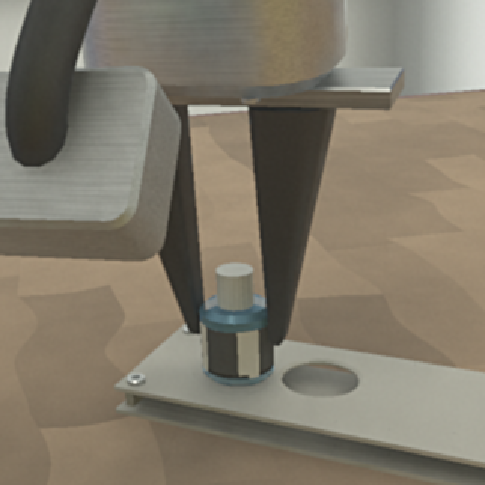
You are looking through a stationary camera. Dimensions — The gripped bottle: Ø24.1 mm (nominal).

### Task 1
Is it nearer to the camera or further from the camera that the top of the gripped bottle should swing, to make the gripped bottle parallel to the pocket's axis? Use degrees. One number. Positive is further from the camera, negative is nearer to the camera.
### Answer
1
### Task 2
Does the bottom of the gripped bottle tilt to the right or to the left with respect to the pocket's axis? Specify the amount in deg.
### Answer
right, 1°
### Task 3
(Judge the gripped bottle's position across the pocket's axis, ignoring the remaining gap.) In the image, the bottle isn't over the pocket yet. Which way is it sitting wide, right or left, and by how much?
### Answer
Left, 27 mm
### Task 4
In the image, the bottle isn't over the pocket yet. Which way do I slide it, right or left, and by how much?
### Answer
Right, 27 mm
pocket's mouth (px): (320,377)
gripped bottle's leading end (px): (238,372)
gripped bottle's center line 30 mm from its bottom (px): (235,290)
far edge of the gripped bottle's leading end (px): (239,358)
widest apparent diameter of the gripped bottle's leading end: 59 px
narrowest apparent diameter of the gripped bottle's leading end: 28 px
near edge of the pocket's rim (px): (321,395)
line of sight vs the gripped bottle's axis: 62°
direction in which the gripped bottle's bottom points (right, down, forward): [0.09, 0.94, 0.33]
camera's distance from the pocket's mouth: 32.5 cm
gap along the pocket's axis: 0 mm
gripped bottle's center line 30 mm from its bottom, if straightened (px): (236,290)
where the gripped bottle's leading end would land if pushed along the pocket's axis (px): (238,373)
